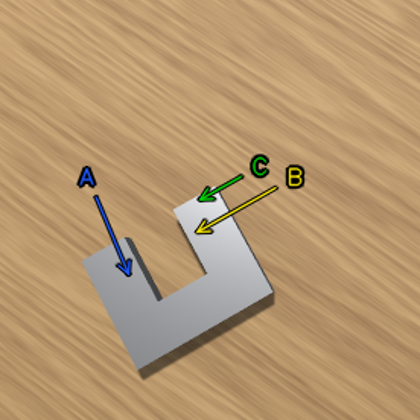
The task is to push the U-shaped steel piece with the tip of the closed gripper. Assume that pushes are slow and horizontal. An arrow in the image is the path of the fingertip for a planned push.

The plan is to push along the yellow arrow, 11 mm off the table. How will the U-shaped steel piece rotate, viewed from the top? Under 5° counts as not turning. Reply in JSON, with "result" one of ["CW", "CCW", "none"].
{"result": "CCW"}

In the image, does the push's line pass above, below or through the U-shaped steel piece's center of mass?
Above it

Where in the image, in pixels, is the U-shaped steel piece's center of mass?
(182, 282)

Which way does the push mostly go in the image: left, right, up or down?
left

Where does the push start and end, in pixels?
From (276, 187) to (197, 232)
